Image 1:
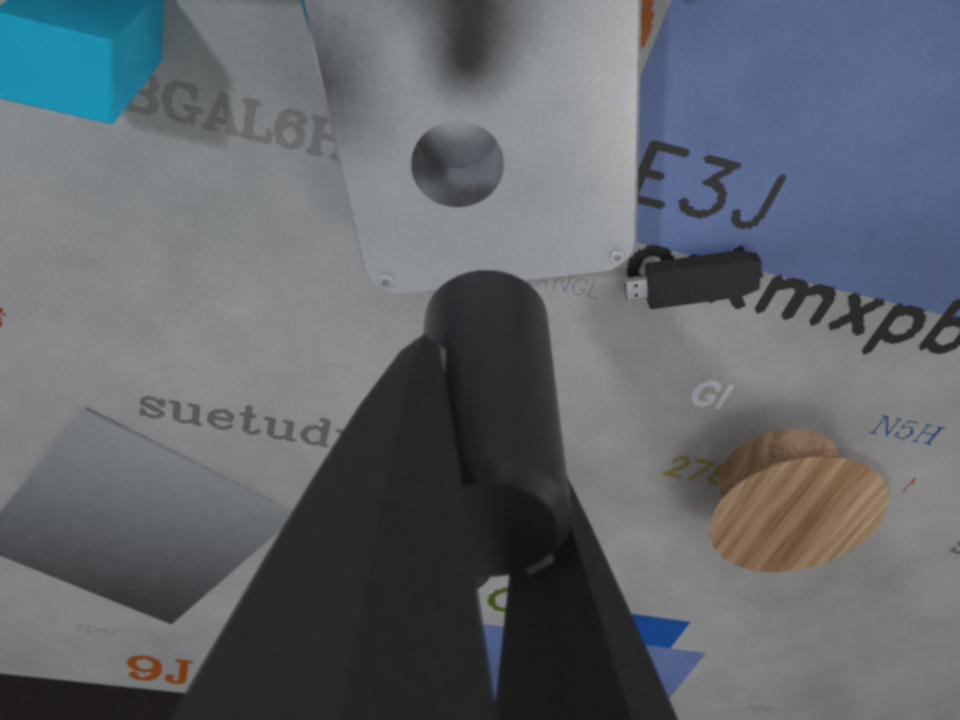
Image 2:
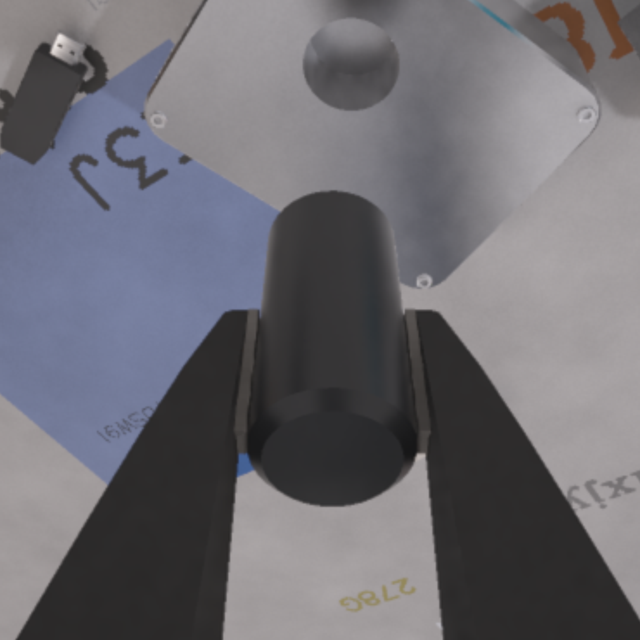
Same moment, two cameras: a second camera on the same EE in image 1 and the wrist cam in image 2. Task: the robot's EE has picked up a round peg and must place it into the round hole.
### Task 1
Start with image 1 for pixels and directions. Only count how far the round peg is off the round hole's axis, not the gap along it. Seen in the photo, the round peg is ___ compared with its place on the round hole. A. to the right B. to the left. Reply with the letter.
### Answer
A
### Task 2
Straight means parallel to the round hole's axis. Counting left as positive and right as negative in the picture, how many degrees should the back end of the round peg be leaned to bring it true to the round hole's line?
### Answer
-1.9°
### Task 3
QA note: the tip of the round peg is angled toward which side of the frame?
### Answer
Right
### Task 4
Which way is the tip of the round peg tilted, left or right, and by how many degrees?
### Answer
Right, 1.9 degrees
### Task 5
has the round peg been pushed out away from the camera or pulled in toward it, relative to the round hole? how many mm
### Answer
pulled in toward the camera, 2.2 mm
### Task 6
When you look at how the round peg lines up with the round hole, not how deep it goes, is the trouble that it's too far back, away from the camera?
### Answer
No
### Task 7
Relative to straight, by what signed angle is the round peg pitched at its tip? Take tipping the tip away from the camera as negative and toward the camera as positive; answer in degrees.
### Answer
-2.7°
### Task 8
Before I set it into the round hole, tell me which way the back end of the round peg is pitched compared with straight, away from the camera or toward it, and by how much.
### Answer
Toward the camera by 2.7°
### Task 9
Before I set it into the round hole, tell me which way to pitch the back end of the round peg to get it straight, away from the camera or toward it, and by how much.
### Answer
Away from the camera by 2.7°
